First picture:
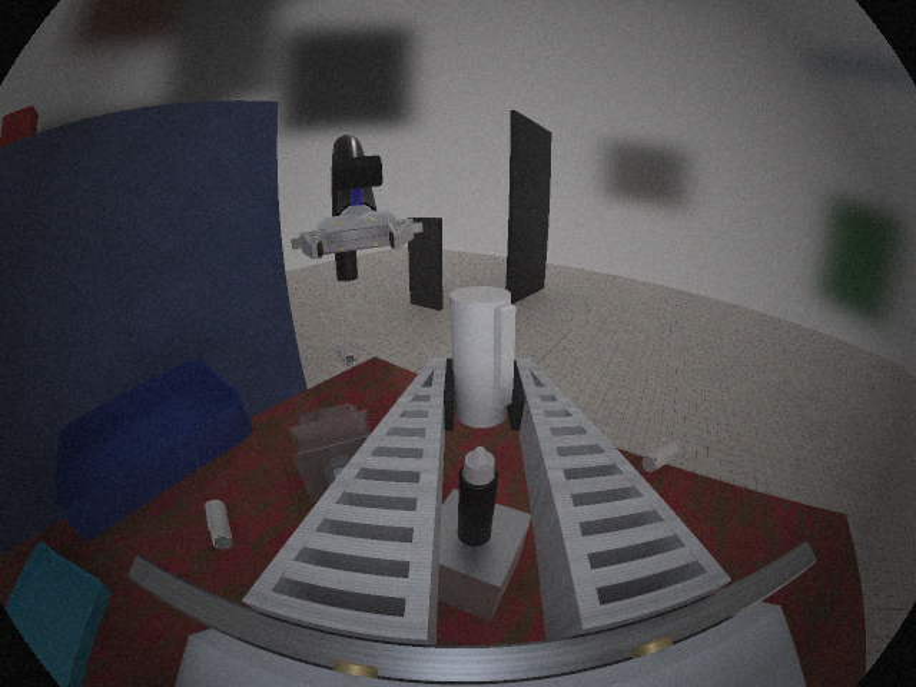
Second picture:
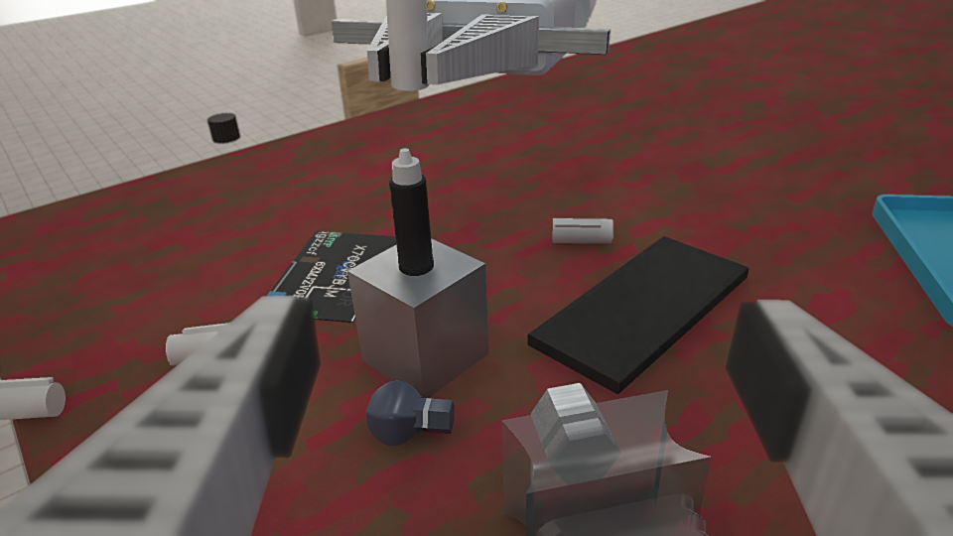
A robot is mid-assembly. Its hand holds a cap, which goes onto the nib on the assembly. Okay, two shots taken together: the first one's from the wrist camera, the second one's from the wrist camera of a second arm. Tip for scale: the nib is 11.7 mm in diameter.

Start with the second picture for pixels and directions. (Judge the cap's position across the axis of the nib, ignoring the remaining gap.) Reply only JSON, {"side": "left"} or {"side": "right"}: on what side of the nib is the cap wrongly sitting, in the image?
{"side": "right"}
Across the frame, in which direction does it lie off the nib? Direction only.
right
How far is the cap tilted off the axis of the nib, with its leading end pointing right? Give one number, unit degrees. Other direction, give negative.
-3
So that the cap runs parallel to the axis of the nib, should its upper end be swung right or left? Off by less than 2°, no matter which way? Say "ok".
Left
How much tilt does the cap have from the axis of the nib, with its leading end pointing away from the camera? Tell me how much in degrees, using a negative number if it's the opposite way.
1
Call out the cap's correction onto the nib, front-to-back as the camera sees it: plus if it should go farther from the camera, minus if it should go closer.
-8 mm
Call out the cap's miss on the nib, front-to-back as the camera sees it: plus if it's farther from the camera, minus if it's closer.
+8 mm
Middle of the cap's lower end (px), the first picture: [481, 412]
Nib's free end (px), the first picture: [480, 449]
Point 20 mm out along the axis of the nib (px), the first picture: [483, 402]
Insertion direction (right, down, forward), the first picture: [-0.01, 0.91, 0.41]
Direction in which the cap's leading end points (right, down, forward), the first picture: [0.04, 0.91, 0.41]
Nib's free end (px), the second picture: [404, 150]
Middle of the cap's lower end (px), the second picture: [410, 85]
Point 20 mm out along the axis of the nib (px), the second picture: [399, 100]
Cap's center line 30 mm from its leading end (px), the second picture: [406, 2]
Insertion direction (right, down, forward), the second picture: [0.04, 0.84, 0.54]
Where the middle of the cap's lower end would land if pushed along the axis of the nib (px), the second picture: [415, 141]
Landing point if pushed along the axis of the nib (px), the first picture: [478, 468]
